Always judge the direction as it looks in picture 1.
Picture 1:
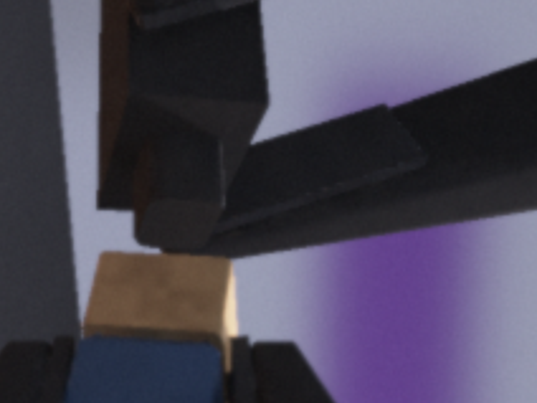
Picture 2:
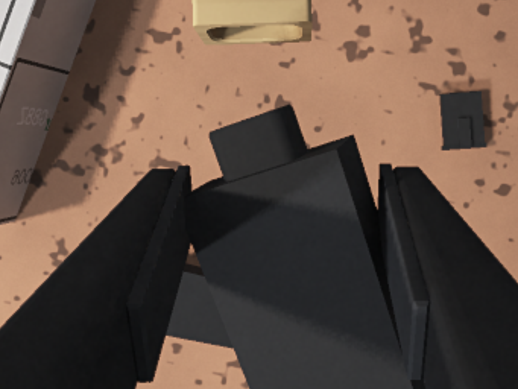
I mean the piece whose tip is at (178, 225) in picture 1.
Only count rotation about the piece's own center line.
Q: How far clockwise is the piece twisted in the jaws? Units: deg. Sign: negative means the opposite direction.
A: 15
